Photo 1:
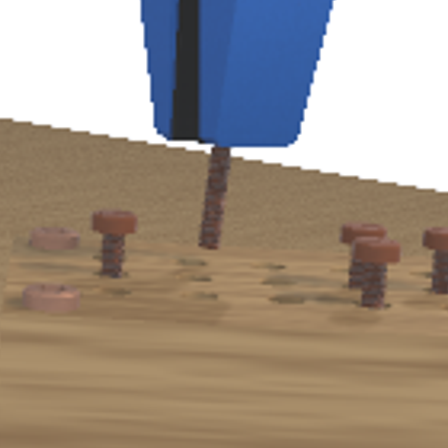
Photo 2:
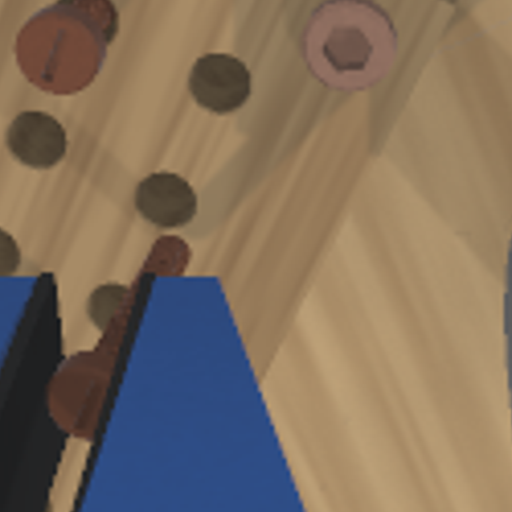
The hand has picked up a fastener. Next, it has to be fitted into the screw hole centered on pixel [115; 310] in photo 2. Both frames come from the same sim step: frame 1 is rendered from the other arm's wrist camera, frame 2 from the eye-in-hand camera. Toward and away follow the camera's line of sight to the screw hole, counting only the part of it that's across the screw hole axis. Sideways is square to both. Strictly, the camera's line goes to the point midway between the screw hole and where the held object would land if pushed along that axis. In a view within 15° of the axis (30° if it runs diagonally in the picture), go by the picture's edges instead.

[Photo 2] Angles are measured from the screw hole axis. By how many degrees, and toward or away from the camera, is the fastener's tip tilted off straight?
4 degrees, toward the camera.

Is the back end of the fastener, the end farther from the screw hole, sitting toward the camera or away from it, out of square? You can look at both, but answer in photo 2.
Away from it

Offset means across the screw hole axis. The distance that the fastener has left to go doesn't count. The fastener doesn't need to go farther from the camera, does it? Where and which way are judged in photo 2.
Yes, it does.

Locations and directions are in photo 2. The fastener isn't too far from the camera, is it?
No, it isn't.

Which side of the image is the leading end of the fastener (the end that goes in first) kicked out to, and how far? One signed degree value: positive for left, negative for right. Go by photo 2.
-2°

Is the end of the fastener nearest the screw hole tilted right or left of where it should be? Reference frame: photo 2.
right

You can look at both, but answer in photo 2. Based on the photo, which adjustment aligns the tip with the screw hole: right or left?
left

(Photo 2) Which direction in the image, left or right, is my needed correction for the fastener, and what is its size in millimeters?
Left, 1.9 mm
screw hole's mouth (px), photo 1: [267, 266]
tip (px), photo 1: [208, 247]
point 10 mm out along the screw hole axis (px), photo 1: [273, 190]
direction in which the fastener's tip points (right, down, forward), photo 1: [-0.12, 0.97, 0.20]
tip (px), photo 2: [172, 251]
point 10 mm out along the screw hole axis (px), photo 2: [81, 377]
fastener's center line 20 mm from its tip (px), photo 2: [89, 405]
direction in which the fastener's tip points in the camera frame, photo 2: [0.13, -0.46, 0.88]
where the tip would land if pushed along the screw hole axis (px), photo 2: [177, 240]
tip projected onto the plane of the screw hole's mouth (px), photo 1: [207, 260]

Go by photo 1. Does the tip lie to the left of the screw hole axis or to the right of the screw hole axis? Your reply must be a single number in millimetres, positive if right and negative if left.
-7.9

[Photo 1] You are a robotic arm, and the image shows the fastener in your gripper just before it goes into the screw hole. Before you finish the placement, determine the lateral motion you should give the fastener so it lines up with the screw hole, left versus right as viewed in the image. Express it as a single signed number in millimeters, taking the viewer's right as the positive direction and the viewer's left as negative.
+7.9 mm
